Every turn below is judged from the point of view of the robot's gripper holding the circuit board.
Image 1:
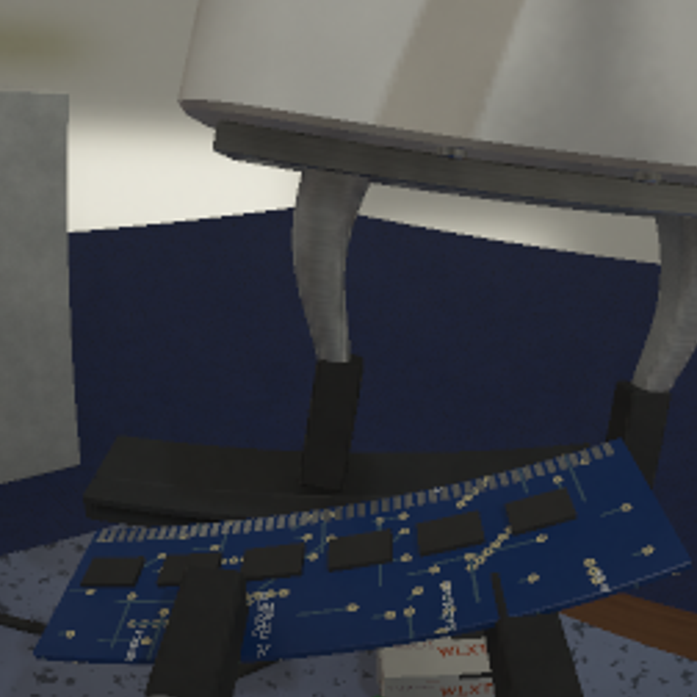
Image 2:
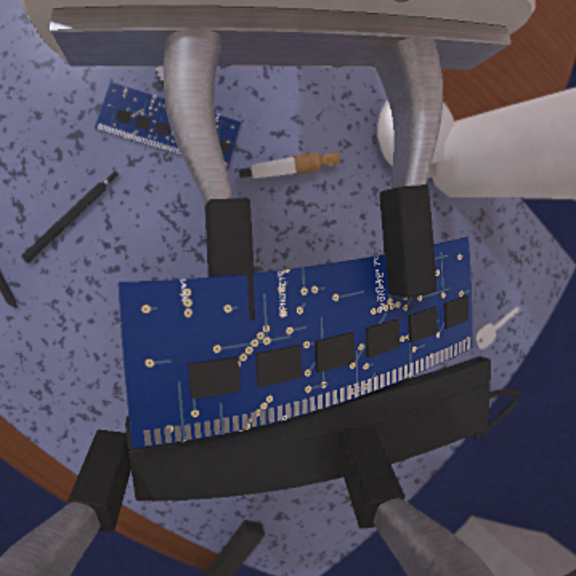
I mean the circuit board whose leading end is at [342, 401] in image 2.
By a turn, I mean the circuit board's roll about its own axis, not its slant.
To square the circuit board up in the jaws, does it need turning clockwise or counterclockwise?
Clockwise
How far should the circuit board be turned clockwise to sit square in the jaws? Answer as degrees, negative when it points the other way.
14
